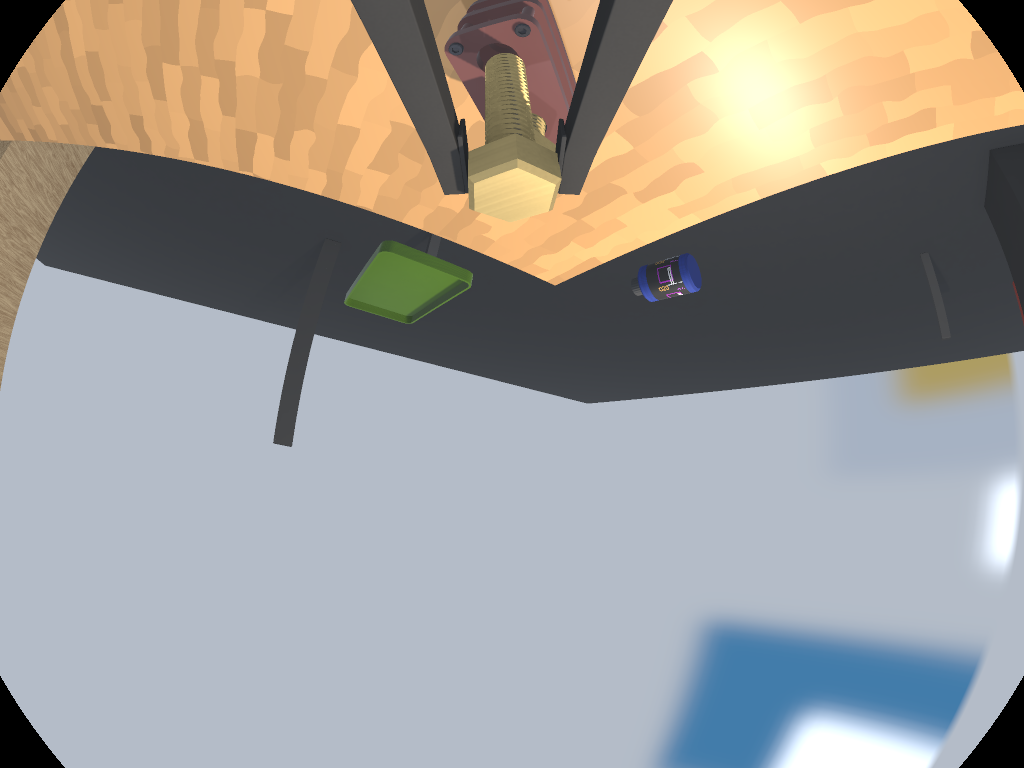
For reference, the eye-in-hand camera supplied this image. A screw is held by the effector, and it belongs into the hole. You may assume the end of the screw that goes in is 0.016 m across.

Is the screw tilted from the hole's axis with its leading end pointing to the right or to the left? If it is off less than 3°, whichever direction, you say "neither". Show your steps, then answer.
Leading end at (505, 67)
50 mm back along its center line: (510, 145)
If it were straight, that would be at (483, 141)
The difference has a component of 26.7 px to the right
At about 3.23 px/mm, that's 26.7 / 3.23 = 8.3 mm
Its rear end leans asin(8.3 / 50) = 10° that way, so its leading end points to the left
So: left
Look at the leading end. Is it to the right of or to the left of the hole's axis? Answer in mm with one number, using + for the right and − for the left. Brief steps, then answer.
Leading end at (505, 67), hole at (497, 60)
Gap along the axis ≈ 2.4 mm
Pushed straight in, it lands at (505, 65)
Its miss has a component of 9.2 px to the right
Scale that way ≈ 2.53 px/mm
Offset = 9.2 / 2.53 = 3.6 mm
So: +3.6
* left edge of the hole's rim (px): (476, 55)
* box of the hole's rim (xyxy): [476, 43, 519, 76]
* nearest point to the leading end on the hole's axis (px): (496, 62)
